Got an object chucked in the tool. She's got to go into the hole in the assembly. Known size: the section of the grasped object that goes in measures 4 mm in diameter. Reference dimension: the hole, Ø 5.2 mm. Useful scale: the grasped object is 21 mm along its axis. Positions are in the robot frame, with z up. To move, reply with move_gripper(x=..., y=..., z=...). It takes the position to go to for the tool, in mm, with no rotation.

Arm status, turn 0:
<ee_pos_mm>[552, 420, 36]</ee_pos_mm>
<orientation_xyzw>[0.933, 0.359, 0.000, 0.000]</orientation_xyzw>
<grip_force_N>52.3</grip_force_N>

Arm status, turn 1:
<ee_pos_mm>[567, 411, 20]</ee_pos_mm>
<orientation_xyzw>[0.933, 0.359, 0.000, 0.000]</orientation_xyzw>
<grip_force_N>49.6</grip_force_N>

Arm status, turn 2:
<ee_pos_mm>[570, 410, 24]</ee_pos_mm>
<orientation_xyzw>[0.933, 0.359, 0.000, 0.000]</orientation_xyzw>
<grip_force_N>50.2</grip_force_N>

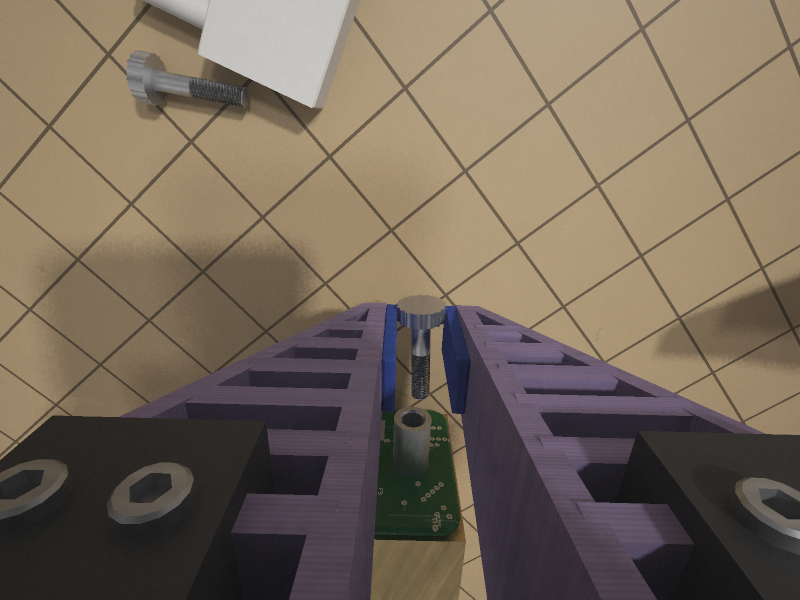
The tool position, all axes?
[570, 410, 24]
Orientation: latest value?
[0.933, 0.359, 0.000, 0.000]
